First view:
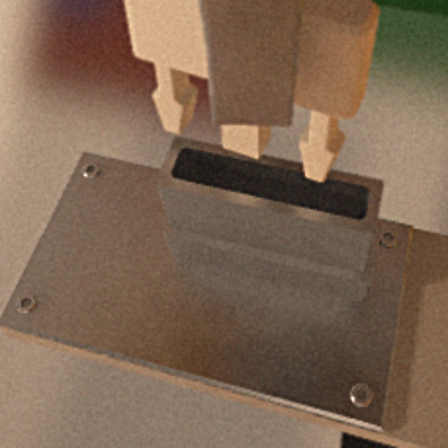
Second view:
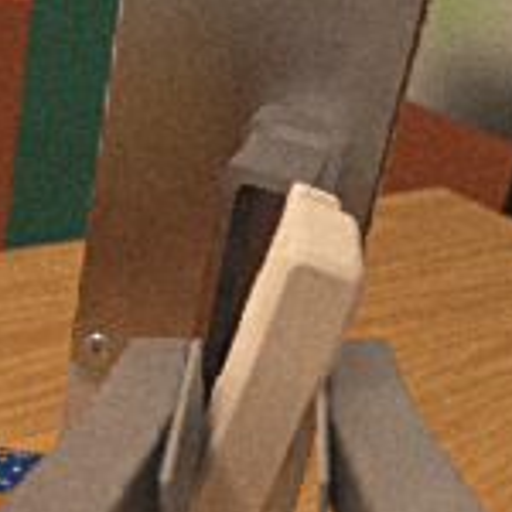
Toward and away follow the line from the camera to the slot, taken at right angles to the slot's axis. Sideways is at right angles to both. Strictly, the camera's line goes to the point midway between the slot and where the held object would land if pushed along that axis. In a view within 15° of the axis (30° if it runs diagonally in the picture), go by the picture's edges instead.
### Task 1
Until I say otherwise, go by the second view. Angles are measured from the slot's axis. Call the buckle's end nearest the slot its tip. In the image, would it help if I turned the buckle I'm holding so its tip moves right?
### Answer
Yes
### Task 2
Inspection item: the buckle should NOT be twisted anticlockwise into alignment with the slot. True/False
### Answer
False
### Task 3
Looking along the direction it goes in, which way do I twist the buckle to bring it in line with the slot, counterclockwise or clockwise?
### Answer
Twist it 8° counterclockwise.
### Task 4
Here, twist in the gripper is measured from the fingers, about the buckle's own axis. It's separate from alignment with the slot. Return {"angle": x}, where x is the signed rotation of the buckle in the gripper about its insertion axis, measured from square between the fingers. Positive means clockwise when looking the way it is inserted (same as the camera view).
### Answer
{"angle": 21}
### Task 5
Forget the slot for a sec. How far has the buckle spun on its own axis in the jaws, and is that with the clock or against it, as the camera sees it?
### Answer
21 degrees with the clock
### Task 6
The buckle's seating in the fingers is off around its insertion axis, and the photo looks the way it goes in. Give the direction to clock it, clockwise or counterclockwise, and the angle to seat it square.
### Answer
counterclockwise, 21°
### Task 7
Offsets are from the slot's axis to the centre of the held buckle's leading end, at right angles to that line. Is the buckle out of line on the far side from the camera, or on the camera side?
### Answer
On the camera side, 7 mm.
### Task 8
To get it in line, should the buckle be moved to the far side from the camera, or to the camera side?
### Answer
To the far side from the camera, 7 mm.
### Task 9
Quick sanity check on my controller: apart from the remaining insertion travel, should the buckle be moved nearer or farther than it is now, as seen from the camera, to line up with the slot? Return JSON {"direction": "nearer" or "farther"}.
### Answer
{"direction": "farther"}
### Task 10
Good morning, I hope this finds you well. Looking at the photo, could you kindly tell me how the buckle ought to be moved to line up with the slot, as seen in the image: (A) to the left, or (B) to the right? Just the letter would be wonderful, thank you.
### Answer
A
